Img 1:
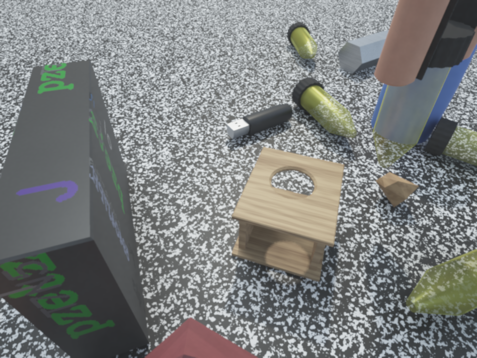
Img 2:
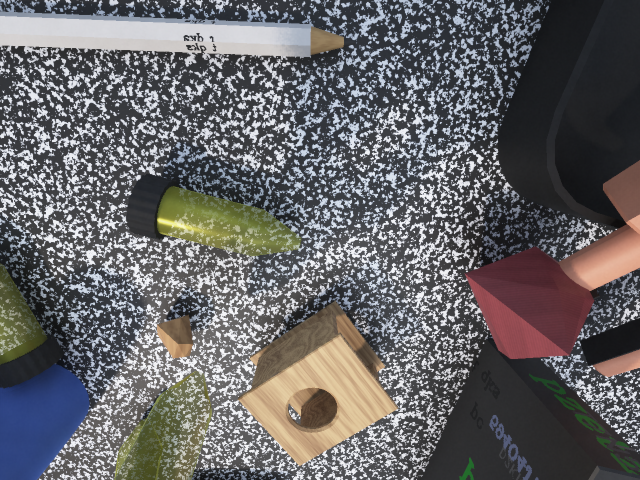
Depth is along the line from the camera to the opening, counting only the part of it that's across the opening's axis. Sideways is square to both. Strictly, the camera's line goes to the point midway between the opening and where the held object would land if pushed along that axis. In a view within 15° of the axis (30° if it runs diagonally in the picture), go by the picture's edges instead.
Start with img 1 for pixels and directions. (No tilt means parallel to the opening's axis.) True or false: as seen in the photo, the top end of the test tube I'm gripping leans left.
True
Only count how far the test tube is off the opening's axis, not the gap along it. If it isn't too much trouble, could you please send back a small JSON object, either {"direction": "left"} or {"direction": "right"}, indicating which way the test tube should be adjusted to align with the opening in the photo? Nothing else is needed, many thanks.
{"direction": "left"}
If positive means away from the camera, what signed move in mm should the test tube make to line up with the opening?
-27 mm
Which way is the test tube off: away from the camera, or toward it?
away
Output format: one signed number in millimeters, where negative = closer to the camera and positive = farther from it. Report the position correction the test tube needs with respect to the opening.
-27
